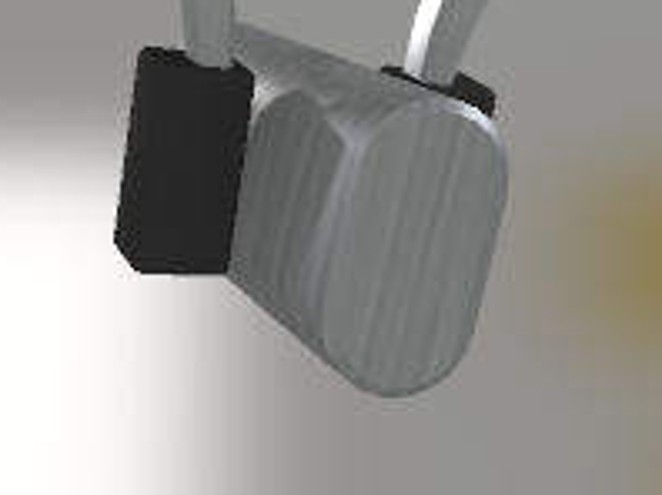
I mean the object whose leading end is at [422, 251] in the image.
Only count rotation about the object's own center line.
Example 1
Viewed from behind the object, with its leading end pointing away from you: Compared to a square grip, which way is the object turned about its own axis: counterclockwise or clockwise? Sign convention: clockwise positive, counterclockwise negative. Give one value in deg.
-7
